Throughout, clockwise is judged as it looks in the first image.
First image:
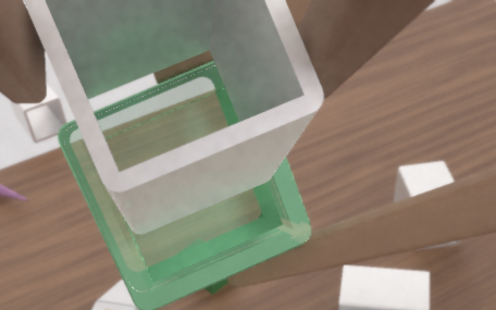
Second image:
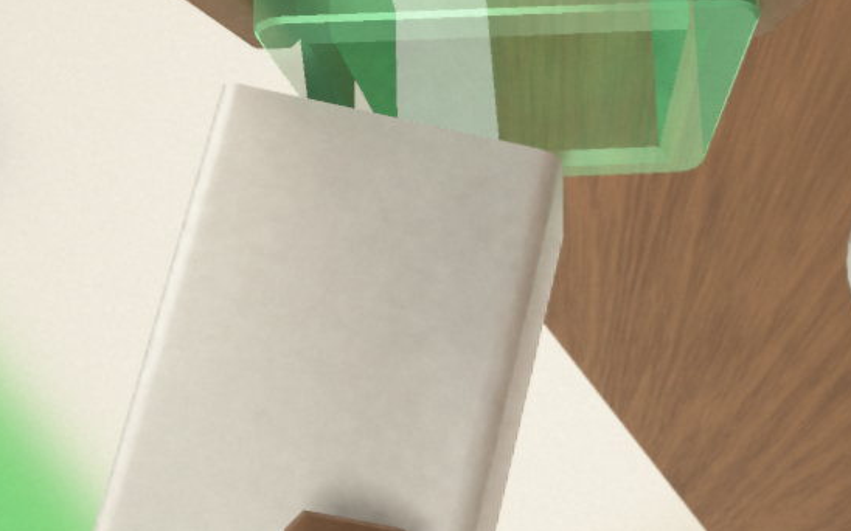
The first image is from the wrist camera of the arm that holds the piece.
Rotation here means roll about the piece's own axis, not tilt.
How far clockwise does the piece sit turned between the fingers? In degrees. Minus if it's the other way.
-21
